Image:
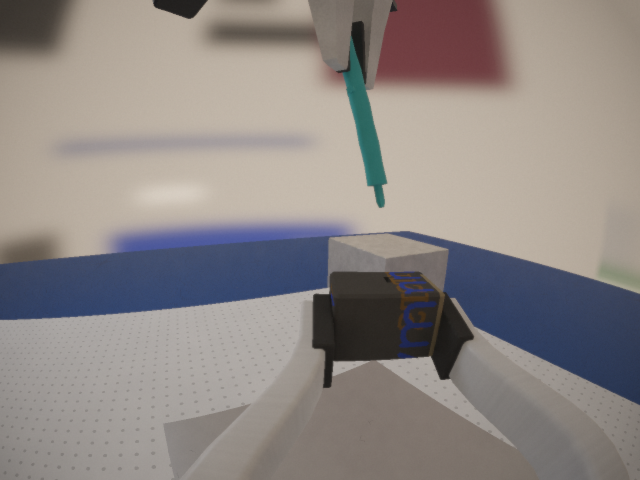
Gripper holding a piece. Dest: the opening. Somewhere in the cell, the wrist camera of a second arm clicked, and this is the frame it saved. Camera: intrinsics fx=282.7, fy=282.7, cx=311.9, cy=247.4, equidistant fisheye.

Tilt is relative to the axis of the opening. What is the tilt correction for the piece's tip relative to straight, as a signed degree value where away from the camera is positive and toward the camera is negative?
+2.6°

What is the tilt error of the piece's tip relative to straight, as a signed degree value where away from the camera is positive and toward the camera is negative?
-2.6°

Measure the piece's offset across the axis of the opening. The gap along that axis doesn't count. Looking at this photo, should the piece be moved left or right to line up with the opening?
It should be moved right.

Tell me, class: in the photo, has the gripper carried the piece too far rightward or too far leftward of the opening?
It has carried it too far leftward.

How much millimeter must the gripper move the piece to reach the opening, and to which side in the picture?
3 mm to the right

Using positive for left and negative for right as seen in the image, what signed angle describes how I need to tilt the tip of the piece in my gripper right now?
12.5°

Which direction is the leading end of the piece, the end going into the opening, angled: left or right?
right
